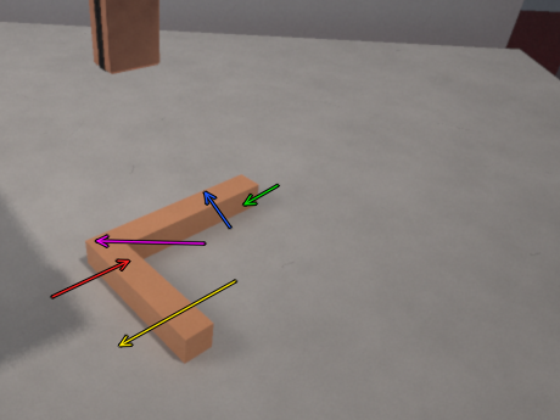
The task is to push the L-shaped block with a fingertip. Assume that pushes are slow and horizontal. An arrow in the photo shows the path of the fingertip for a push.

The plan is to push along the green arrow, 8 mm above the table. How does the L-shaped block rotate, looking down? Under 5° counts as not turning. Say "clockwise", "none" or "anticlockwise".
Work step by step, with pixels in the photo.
The push goes from (277, 185) to (244, 204).
In the photo, it goes mostly left.
The center of mass is at (170, 247).
The push's line passes through the center of mass.
Pushing left, through the center of mass, slides it with almost no turn.
Answer: none
